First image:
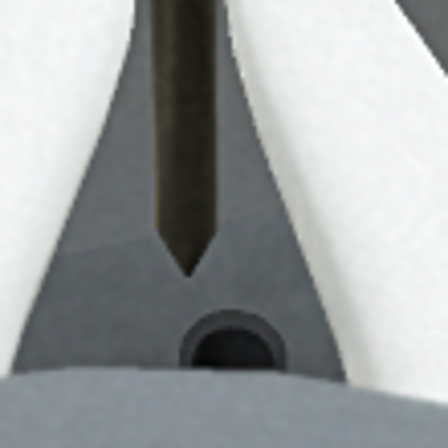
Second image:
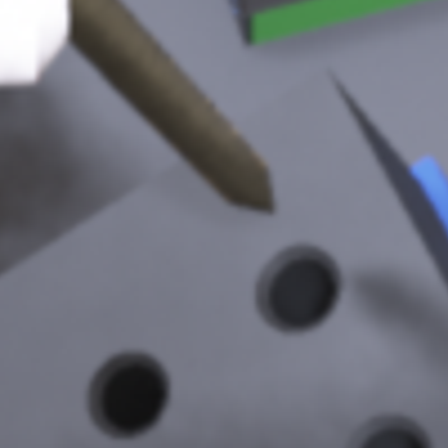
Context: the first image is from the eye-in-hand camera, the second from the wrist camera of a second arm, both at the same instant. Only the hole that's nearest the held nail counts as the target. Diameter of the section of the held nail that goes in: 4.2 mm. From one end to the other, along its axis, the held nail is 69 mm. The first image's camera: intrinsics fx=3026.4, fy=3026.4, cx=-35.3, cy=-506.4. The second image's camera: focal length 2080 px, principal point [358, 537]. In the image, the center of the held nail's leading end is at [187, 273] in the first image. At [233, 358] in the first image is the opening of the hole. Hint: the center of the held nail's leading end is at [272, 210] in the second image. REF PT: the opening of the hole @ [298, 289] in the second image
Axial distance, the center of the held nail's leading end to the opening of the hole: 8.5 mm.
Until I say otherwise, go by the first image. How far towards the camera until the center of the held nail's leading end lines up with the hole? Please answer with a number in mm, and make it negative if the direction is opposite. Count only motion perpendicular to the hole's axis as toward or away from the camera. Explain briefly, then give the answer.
The first image: tip at [187, 273], hole at [233, 358]
The second image: tip at [272, 210], hole at [298, 289]
Let g be the gap along the axis, d the offset away from the first image's camera, and s the offset to the right in the first image
s ≈ -3.2 mm
In the first image it looks 5.3 mm out along the axis: 0.47 g + 0.88 d + 0.01 s = 5.3
In the second image it looks 5.4 mm out along the axis: 0.46 g - 0.52 d - 0.72 s = 5.4
Solving: g = 8.5 mm, d = 1.5 mm
Final answer: 1.5
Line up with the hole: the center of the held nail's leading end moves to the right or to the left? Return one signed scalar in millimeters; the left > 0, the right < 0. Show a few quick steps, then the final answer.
Tip at [187, 273], hole at [233, 358]
Gap along the axis ≈ 8.5 mm
Pushed straight in, it lands at [187, 335]
Its miss has a component of 46.9 px to the left
Scale that way ≈ 14.58 px/mm
Offset = 46.9 / 14.58 = 3.2 mm
Final answer: -3.2
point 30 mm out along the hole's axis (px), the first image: [241, 120]
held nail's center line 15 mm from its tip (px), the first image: [185, 147]
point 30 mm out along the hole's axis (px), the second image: [141, 152]
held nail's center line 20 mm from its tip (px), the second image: [172, 104]
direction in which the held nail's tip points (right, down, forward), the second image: [0.30, 0.21, 0.93]
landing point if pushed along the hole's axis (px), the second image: [310, 246]
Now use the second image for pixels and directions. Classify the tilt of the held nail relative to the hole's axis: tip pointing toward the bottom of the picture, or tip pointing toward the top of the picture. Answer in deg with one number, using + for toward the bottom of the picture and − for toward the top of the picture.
1
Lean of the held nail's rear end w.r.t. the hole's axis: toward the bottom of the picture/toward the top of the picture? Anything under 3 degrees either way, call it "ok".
ok
